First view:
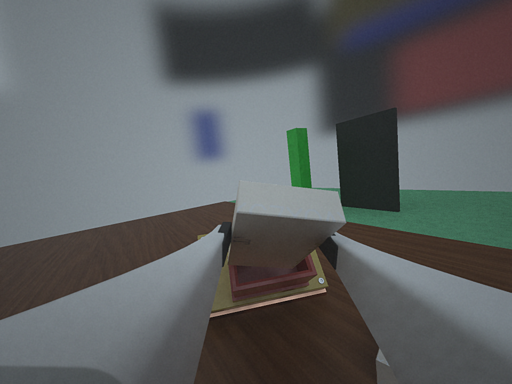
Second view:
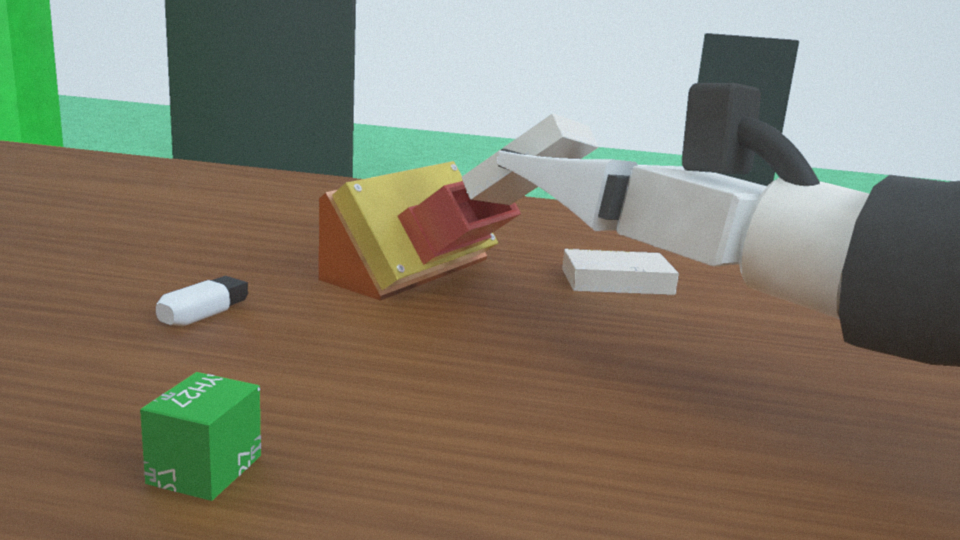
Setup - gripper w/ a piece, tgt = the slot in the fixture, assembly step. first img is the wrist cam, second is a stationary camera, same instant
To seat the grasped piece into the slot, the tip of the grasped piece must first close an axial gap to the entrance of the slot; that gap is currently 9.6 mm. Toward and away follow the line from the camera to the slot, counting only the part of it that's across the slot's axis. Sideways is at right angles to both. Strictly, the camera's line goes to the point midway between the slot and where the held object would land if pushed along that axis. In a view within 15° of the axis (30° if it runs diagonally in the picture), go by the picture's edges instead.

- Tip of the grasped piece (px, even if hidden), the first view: (260, 255)
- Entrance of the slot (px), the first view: (271, 259)
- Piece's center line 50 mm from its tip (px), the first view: (279, 222)
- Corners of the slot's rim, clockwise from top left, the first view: (234, 250), (299, 239), (309, 269), (238, 283)
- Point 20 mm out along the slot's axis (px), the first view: (274, 251)
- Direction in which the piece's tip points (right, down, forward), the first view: [-0.16, 0.57, 0.80]
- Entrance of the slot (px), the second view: (484, 199)
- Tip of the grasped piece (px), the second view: (486, 191)
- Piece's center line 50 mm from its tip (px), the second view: (550, 148)
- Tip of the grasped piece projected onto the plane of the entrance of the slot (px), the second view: (475, 199)
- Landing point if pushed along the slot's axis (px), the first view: (259, 259)
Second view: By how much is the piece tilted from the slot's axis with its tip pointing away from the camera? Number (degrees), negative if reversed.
-7
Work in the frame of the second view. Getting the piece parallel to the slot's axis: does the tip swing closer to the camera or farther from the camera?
Farther
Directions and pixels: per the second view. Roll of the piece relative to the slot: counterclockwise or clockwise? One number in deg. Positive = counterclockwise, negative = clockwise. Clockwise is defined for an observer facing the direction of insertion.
-12
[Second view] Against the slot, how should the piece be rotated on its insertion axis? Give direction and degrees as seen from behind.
Anticlockwise 12°
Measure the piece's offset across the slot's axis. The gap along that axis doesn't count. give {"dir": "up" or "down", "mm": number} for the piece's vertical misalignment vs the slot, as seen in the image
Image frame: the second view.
{"dir": "up", "mm": 3}
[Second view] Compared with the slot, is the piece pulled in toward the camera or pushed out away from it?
Pulled in
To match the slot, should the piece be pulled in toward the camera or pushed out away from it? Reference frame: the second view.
Pushed out
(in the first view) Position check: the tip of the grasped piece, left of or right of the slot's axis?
Left
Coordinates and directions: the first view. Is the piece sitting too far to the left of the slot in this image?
Yes
